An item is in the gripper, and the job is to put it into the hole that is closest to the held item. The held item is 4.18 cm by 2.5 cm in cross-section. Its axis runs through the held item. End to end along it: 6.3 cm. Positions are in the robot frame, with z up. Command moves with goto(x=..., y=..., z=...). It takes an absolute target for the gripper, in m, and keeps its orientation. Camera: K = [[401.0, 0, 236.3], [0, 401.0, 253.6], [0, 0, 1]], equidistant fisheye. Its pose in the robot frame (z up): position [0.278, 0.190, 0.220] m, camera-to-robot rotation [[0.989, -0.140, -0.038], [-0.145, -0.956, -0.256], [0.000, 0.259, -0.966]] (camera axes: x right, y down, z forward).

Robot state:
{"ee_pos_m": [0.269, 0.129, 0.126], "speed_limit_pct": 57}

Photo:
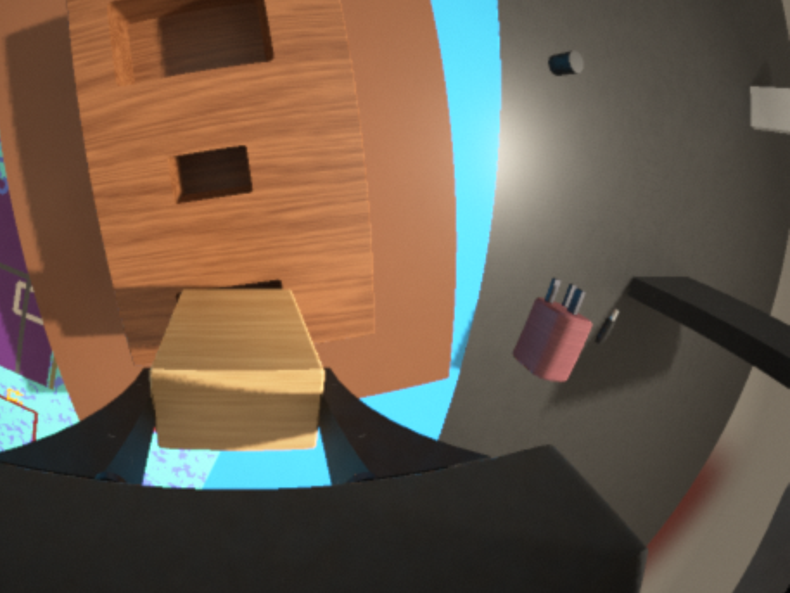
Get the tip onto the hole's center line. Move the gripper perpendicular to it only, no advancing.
goto(x=0.267, y=0.128, z=0.126)
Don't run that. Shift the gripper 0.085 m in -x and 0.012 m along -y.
goto(x=0.184, y=0.117, z=0.126)
